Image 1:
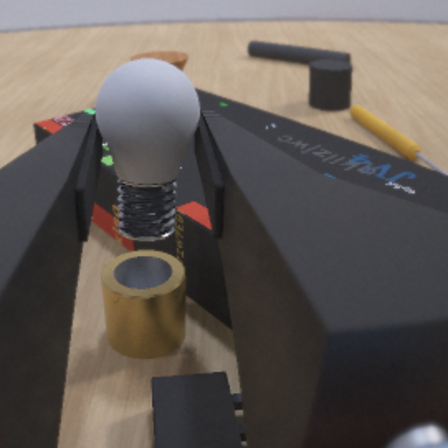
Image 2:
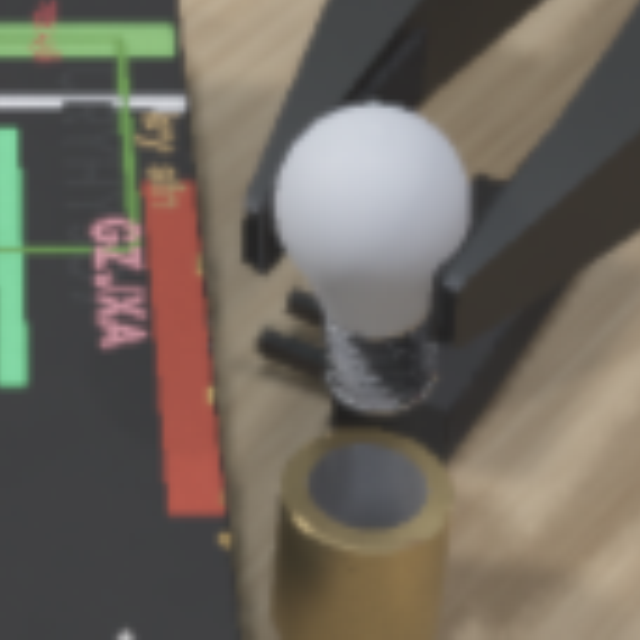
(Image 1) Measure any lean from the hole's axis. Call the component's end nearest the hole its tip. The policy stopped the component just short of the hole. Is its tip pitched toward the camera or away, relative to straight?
Its tip is pitched toward the camera.
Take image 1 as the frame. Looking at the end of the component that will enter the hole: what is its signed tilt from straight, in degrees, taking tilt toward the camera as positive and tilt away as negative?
8°
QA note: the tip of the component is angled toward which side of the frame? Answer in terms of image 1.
Left
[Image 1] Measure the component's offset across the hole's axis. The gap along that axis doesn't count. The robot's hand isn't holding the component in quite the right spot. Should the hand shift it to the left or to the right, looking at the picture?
It should shift it to the left.
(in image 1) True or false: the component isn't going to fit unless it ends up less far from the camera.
False
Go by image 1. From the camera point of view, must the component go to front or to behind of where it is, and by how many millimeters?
To behind, 3.5 mm
